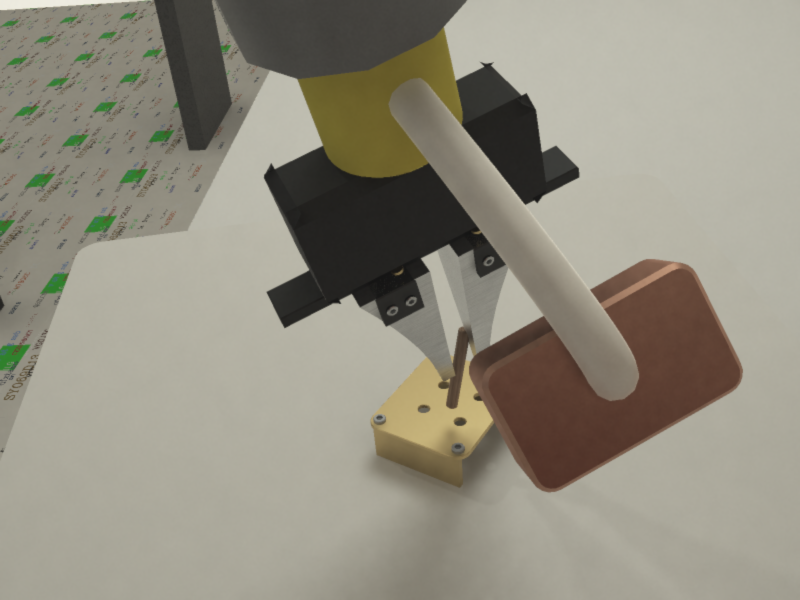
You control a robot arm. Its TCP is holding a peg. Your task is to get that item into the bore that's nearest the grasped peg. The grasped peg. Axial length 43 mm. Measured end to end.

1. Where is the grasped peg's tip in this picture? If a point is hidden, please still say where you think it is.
(451, 406)
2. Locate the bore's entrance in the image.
(459, 421)
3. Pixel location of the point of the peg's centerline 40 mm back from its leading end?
(463, 334)
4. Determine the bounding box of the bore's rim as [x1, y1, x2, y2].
[453, 417, 466, 425]
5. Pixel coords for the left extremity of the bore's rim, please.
(453, 421)
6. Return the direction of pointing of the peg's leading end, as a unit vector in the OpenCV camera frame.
[-0.11, 0.87, 0.48]
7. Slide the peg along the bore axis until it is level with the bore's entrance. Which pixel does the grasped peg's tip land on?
(452, 423)
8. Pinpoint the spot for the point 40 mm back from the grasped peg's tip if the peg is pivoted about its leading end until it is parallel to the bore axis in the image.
(447, 339)
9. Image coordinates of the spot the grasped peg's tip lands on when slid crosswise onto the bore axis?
(459, 403)
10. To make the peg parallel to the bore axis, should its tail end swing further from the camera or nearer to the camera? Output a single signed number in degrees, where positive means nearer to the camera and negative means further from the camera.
5
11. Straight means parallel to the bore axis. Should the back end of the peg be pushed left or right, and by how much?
Left, 11°
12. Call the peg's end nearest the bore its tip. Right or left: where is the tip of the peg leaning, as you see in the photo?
left
